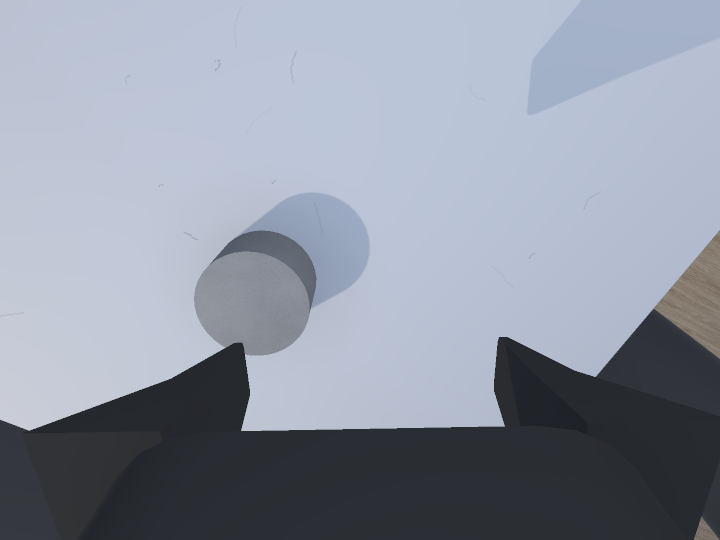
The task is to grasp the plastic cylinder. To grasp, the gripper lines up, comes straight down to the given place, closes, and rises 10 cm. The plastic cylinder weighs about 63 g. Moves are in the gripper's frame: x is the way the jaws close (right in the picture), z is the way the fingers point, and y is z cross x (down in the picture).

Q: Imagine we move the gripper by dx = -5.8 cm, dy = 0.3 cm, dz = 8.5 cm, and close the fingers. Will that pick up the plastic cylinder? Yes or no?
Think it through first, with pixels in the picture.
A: Open fingertips: [167, 272] and [321, 268]
Their height above the table: 2.3 cm
Way in: clear.
The fingers overlap it by 0.9 cm from their tips.
Width at the pads: 5.2 cm
Once gripped, the pads press on it about 5° from head-on.
Weight: about 63 g
Center of mass: [259, 291], 1.3 cm horizontally from the middle of where it's gripped
The pads can hold that.
Answer: Yes

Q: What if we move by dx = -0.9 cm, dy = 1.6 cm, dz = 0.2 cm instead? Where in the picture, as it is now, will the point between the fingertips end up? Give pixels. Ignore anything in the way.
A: [340, 405]

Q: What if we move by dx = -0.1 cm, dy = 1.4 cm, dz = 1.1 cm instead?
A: [369, 383]

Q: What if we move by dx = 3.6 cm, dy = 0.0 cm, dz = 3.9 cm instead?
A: [468, 304]

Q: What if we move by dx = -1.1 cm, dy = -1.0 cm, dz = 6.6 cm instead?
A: [342, 257]

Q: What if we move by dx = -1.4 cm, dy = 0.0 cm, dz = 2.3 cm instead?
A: [329, 328]

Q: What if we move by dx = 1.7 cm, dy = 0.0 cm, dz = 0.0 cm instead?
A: [428, 364]

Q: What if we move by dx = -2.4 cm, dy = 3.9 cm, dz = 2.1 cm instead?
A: [307, 425]
